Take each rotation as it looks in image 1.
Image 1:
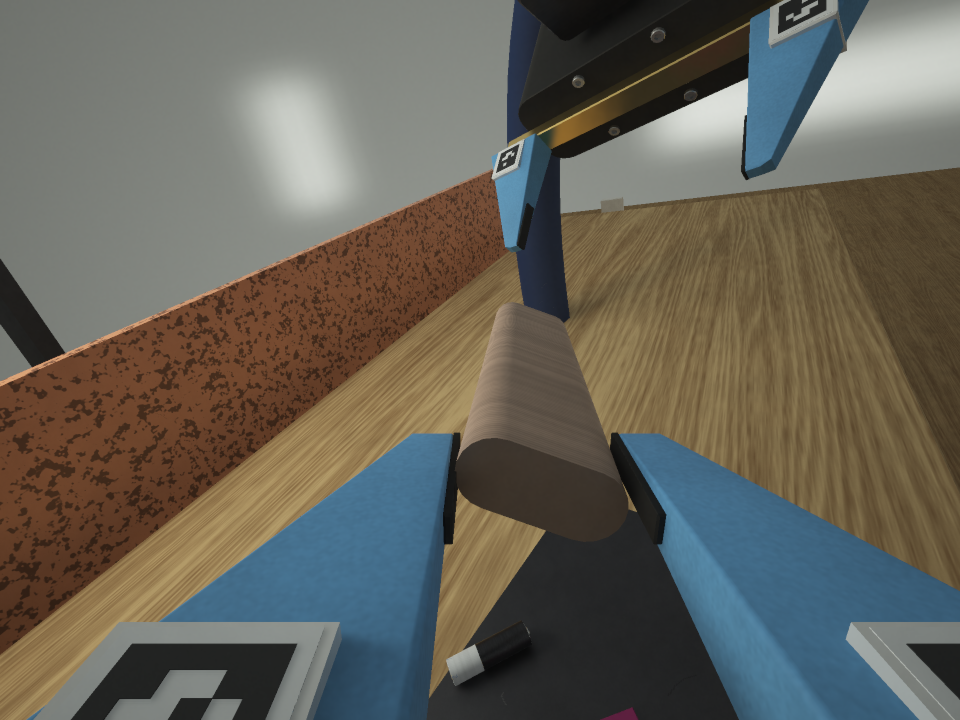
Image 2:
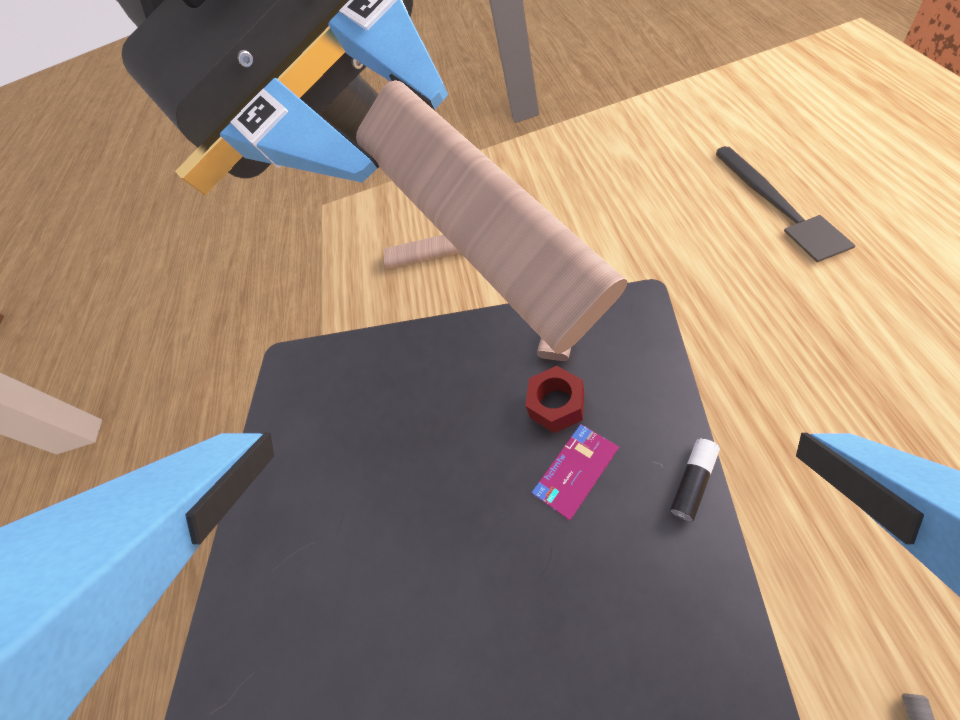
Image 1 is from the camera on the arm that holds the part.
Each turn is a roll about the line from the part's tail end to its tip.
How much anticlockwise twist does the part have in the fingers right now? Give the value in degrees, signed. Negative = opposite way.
-19
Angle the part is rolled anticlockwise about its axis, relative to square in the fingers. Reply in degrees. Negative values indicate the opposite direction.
-19
